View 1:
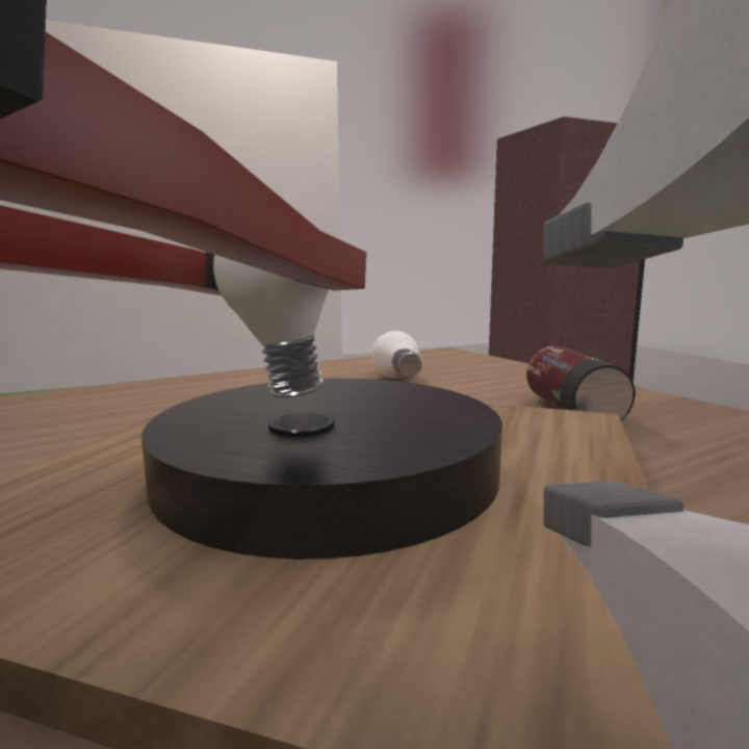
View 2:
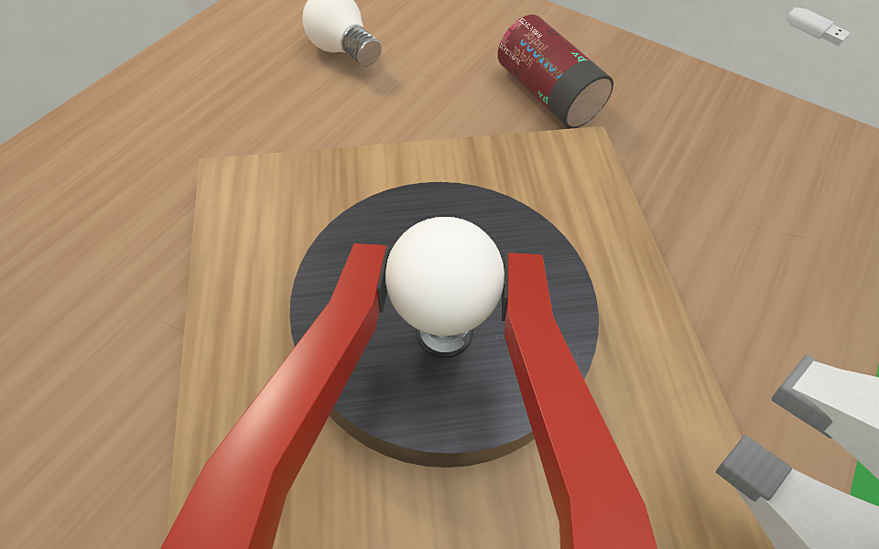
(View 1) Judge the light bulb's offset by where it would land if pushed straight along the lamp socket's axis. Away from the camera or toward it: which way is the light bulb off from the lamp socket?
toward
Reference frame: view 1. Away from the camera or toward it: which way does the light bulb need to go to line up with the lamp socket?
away
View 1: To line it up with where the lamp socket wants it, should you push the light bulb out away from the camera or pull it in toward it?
Push out
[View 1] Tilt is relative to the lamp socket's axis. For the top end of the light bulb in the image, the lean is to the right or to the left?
left
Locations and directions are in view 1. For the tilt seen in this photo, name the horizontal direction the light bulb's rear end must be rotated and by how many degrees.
Right, 8°
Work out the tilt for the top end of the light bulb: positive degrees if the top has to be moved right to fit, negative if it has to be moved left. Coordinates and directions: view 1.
+8°
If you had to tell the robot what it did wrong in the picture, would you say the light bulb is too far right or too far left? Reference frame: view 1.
I'd say it's too far left.
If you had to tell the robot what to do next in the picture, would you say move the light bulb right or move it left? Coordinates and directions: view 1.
I'd say move it right.
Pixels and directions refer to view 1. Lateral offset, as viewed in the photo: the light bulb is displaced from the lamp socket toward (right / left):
Left
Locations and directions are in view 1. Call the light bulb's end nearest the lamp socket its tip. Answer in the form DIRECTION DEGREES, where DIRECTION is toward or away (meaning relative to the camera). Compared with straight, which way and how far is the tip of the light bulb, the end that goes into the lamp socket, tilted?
away 3
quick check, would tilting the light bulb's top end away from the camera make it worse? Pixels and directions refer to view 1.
no
